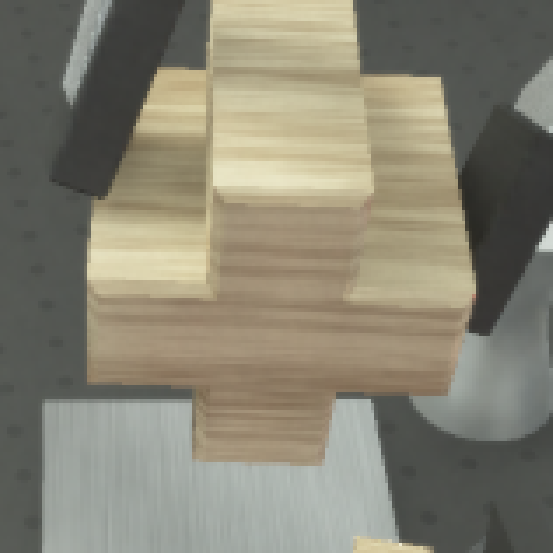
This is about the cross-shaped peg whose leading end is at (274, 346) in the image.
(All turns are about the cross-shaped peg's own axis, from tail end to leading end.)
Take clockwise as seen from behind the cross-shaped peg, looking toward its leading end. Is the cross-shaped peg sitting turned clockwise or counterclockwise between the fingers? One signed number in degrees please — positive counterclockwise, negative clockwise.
-22
